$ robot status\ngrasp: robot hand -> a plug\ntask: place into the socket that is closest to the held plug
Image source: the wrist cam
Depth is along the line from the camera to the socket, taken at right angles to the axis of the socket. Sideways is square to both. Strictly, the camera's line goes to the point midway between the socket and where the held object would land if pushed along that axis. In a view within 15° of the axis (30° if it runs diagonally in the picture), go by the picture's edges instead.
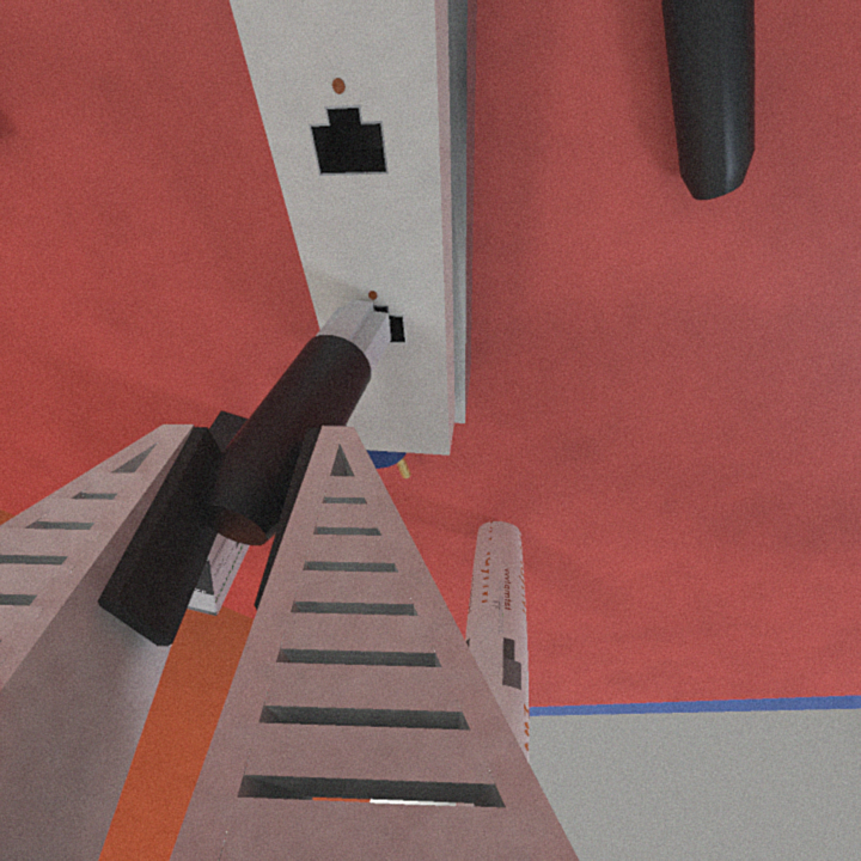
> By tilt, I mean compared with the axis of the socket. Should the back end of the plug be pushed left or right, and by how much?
Right, 6°
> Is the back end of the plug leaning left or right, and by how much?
Left, 6°
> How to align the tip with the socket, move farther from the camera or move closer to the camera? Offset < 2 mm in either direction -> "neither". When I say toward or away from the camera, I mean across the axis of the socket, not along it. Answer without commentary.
neither
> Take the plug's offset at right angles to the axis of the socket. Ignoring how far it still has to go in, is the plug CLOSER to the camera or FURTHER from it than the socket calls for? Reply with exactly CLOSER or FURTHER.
CLOSER
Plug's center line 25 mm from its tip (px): x=318, y=395
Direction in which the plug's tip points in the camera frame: [0.25, -0.71, 0.66]
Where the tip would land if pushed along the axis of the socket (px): x=367, y=317
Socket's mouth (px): x=378, y=329
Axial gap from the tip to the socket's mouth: 2 mm
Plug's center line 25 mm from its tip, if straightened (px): x=333, y=397
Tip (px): x=365, y=322
